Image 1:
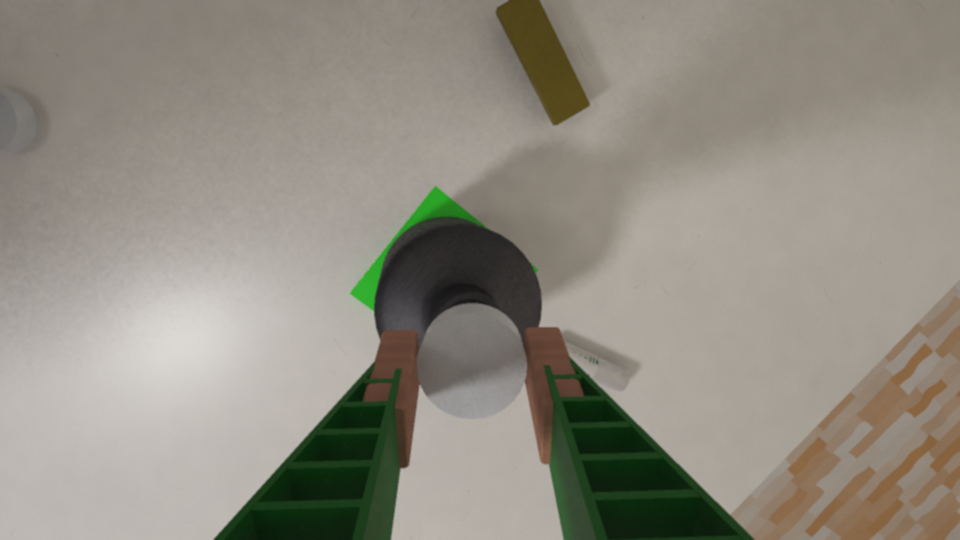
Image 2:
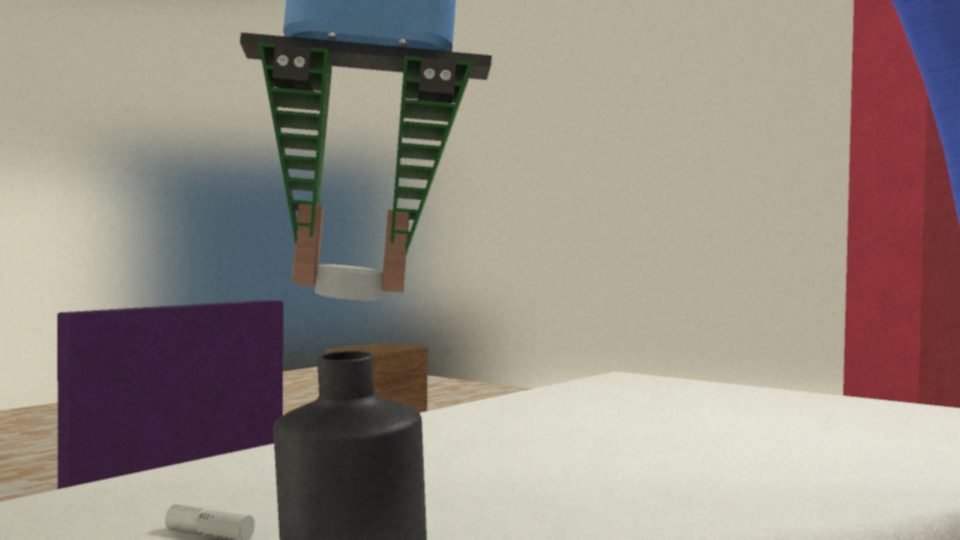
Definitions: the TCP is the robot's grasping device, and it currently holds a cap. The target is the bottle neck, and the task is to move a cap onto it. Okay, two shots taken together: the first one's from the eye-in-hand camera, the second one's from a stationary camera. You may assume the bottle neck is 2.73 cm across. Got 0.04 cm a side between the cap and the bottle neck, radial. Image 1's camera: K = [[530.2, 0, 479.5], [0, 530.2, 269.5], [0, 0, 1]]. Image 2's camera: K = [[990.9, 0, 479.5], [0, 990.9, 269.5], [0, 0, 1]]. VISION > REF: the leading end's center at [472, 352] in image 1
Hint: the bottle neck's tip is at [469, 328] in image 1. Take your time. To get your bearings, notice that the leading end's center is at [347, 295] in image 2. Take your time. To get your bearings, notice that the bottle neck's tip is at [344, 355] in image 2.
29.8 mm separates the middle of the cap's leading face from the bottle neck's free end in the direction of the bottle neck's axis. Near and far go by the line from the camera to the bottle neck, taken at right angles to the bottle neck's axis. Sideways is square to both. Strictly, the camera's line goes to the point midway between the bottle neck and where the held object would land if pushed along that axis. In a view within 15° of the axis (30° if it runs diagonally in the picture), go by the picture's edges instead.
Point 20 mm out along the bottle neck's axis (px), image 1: [477, 343]
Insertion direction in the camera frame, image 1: [-0.15, -0.15, 0.98]
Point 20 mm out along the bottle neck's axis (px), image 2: [343, 315]
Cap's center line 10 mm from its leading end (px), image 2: [350, 275]
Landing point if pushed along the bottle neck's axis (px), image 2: [350, 355]
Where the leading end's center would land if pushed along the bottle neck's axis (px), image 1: [462, 328]
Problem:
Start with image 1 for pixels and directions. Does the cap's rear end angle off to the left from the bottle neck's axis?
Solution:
Yes
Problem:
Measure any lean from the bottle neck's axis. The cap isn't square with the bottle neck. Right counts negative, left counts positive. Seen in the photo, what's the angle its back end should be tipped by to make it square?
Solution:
-8.2°
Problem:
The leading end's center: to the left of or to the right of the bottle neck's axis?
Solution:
Left
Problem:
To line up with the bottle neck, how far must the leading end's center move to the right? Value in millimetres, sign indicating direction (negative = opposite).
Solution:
+2.6
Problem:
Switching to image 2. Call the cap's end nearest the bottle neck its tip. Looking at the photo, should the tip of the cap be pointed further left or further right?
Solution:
It should be pointed further right.
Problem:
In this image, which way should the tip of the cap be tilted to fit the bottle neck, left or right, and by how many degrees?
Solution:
Right, 8.8 degrees
